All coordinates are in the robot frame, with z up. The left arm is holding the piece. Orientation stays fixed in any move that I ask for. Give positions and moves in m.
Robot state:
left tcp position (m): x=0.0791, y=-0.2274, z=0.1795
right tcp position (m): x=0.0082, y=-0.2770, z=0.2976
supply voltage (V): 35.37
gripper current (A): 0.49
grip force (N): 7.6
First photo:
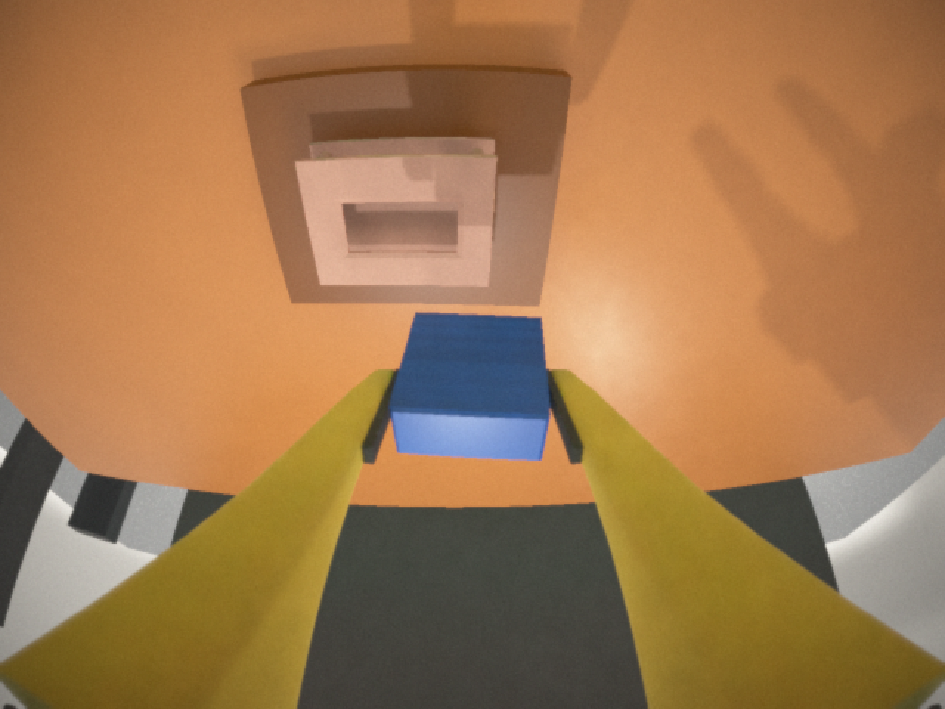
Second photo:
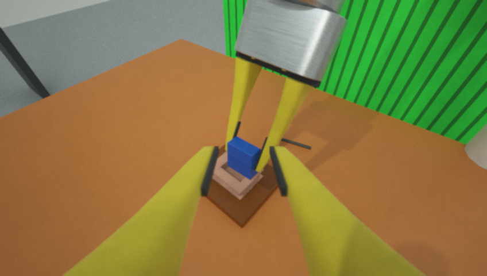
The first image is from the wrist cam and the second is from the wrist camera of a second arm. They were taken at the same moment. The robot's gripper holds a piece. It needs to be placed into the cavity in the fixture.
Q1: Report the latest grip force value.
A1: 7.6 N

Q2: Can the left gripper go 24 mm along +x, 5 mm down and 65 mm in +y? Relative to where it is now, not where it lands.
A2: x=0.0240, y=0.0650, z=-0.0050

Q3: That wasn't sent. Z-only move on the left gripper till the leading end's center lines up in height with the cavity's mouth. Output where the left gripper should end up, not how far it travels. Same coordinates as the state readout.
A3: x=0.0791, y=-0.2274, z=0.1430
